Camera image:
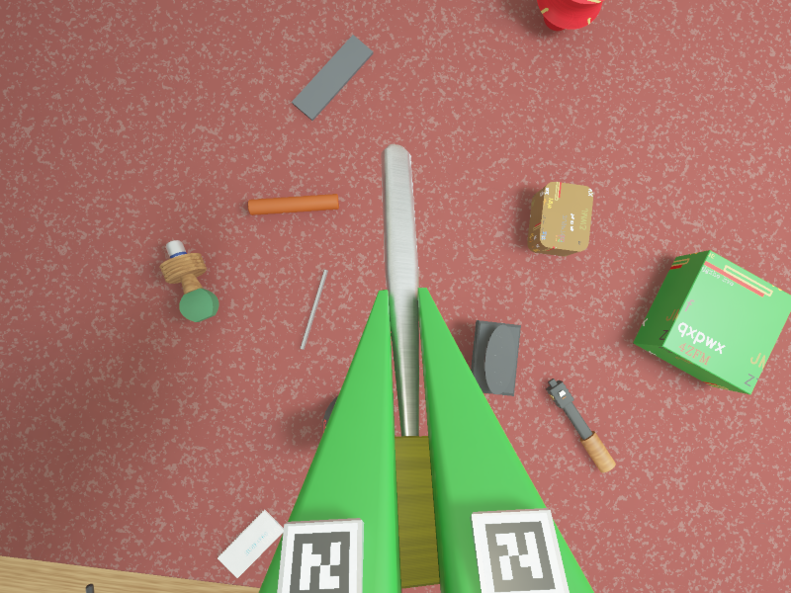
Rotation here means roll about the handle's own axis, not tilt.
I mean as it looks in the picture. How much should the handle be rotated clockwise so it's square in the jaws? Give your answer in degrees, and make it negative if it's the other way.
-20
